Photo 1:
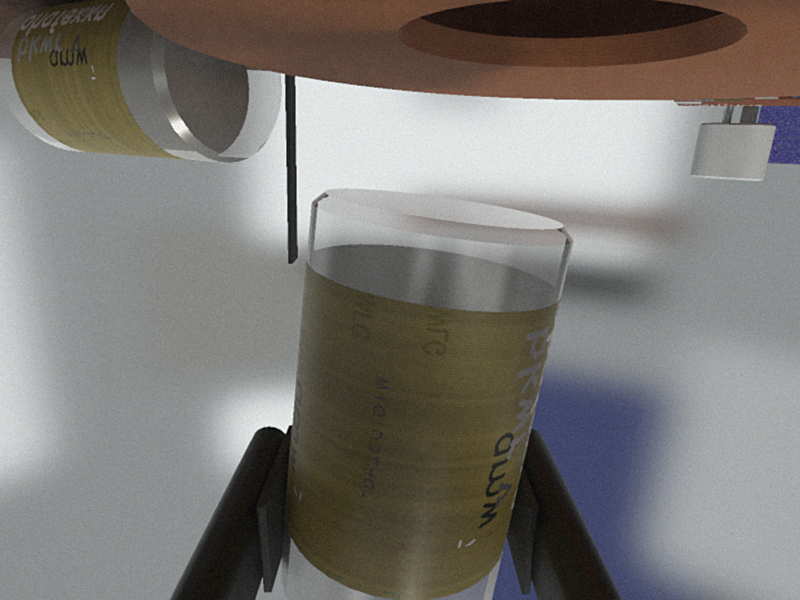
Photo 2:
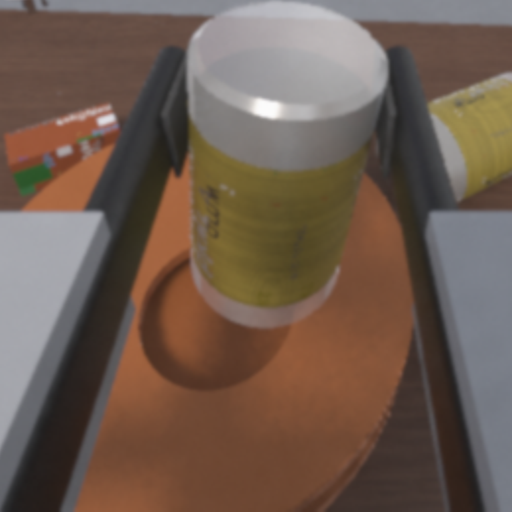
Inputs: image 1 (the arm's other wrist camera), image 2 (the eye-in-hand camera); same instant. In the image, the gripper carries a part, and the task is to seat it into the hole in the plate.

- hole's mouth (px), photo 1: [557, 42]
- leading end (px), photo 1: [443, 206]
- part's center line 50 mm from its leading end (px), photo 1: [403, 459]
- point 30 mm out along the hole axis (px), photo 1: [535, 232]
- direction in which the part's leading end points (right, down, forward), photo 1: [0.13, -0.95, -0.27]
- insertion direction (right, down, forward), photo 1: [0.04, -0.96, -0.28]
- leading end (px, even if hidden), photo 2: [266, 256]
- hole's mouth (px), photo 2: [218, 304]
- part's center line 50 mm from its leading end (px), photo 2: [280, 135]
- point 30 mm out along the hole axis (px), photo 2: [211, 248]
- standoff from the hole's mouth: 26.2 mm
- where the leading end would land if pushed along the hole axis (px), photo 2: [267, 304]
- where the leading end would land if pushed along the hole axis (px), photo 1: [454, 37]
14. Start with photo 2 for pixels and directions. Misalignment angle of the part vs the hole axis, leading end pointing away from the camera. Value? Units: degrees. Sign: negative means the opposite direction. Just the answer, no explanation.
1
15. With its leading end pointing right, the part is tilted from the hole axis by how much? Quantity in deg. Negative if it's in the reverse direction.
-5
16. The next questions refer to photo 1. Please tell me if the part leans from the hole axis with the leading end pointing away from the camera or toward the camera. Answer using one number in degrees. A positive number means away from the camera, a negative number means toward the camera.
1
